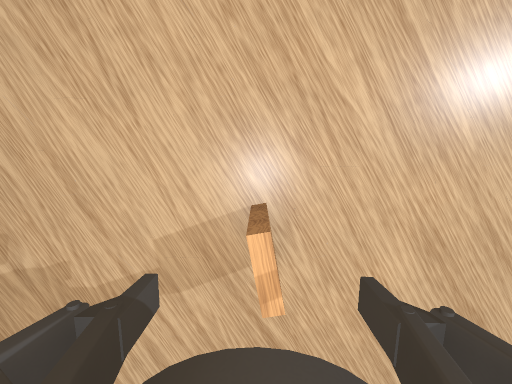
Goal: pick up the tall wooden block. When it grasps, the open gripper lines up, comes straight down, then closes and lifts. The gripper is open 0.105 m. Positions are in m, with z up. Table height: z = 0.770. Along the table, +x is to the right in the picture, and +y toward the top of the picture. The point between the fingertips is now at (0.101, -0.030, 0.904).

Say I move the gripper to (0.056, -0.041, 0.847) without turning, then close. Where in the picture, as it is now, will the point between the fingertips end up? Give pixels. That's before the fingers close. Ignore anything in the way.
(200, 262)

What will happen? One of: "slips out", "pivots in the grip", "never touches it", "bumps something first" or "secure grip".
bumps something first
